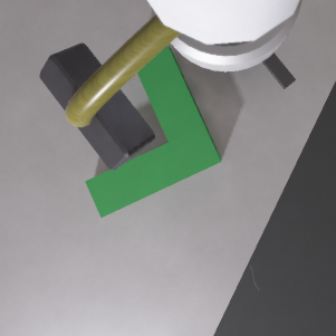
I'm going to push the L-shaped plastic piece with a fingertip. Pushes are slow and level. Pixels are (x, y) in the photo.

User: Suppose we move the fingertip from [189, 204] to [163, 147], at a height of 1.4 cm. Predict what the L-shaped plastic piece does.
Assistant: It slides along with almost no turn.
